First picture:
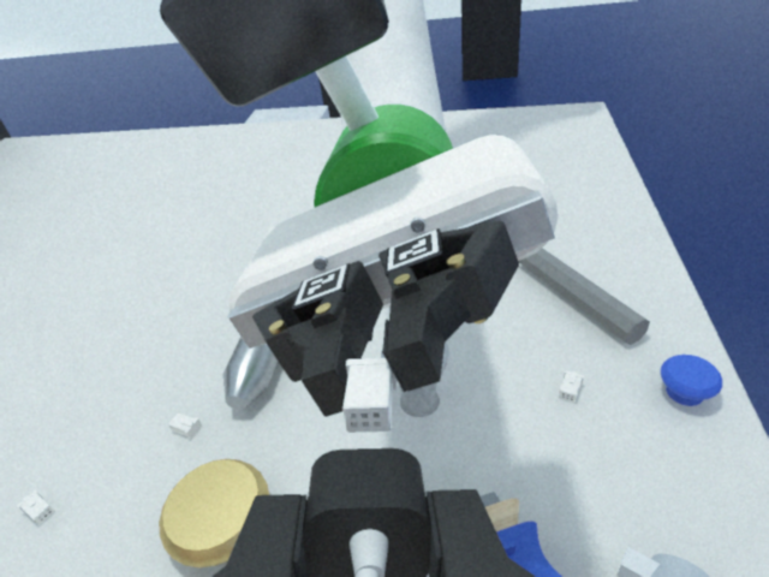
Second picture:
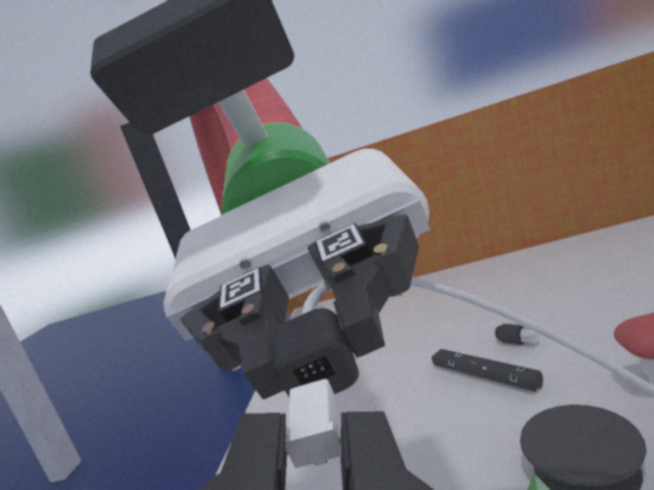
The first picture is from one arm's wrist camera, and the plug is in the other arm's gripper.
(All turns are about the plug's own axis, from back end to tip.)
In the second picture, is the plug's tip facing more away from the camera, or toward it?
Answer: away
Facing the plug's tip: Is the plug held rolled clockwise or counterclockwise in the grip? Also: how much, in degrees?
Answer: clockwise, 19 degrees
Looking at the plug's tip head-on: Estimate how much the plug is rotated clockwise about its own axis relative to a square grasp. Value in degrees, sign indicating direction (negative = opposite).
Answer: 19
